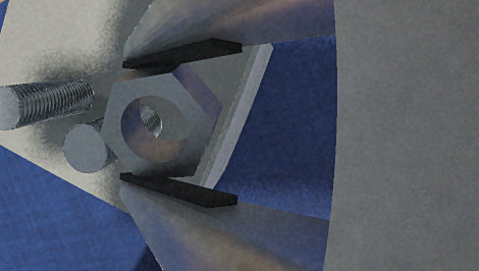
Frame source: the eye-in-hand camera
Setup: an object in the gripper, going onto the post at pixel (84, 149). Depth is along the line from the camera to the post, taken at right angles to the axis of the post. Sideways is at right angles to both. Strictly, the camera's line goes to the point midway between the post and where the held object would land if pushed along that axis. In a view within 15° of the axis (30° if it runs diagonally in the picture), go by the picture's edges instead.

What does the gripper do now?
Swing the object's rear end 11° toward the top of the picture and 5° to the near side, pivoting on its leading end. Move the object 0.5 mm toward the bottom of the picture and 19.1 mm to the far side. Then slide it straight on.

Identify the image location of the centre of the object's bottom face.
(169, 111)

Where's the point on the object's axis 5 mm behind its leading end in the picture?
(160, 121)

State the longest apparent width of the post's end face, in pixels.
50 px

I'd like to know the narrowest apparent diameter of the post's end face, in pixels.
43 px

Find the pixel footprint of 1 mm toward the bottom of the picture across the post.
5.2

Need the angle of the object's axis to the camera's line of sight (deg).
25°

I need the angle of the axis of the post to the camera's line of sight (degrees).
31°

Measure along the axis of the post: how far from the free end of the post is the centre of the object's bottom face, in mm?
1.9 mm

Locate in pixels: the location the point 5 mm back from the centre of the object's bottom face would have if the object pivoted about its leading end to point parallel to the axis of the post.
(160, 115)

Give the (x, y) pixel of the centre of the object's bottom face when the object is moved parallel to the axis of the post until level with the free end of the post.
(172, 110)

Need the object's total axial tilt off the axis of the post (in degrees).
12°
